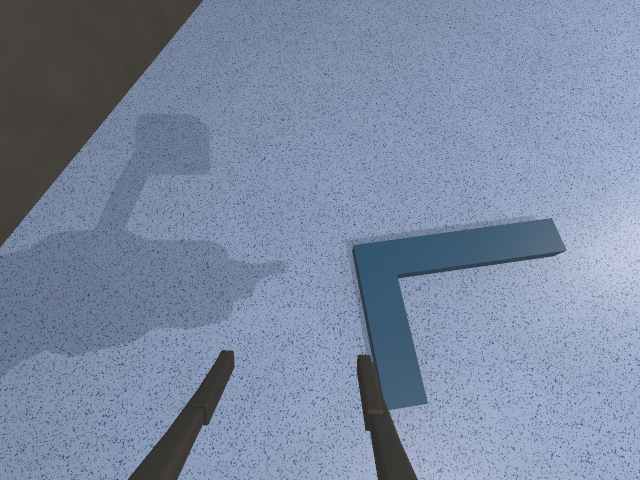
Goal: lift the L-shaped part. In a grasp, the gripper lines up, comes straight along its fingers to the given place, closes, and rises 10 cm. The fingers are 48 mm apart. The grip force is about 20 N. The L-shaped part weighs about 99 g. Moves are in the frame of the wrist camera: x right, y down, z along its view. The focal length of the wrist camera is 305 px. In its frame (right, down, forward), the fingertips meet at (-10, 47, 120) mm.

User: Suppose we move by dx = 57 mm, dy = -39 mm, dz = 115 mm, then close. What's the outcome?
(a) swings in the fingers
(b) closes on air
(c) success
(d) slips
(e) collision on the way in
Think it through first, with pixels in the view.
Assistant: Open fingertips: (350, 249) and (413, 251)
Their height above the table: 23 mm
Way in: clear.
Between the pads: nothing. They close 8 mm short of it.
Answer: b
